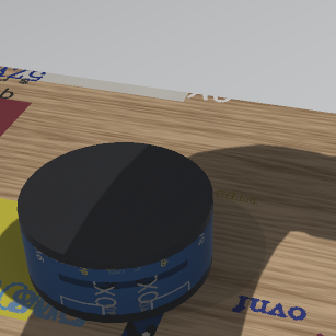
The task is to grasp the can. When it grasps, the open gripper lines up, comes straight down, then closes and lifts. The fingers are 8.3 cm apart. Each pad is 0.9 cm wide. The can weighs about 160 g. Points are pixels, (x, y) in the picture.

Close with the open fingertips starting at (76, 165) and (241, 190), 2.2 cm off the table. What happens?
It slips out as the fingers close.
